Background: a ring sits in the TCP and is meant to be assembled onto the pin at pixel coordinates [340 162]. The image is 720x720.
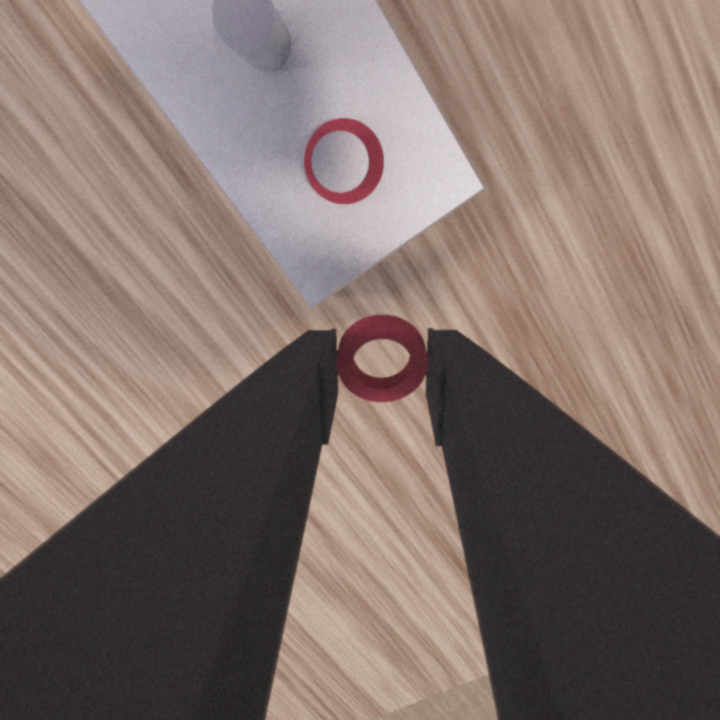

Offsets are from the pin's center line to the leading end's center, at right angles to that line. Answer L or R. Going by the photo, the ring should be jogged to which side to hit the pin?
L
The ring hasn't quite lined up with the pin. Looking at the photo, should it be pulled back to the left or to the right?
It should be pulled back to the left.
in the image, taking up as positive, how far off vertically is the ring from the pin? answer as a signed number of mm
-42.7 mm
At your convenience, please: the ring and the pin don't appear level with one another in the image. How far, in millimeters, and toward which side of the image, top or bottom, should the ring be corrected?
Toward the top, 42.7 mm
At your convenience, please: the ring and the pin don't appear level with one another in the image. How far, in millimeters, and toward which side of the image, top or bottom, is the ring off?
Toward the bottom, 42.7 mm
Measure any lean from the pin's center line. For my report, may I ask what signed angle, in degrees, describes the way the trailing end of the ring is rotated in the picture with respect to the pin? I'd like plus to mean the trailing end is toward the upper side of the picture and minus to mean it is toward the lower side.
-8°
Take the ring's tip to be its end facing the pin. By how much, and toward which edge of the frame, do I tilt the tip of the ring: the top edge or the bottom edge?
8° toward the bottom edge
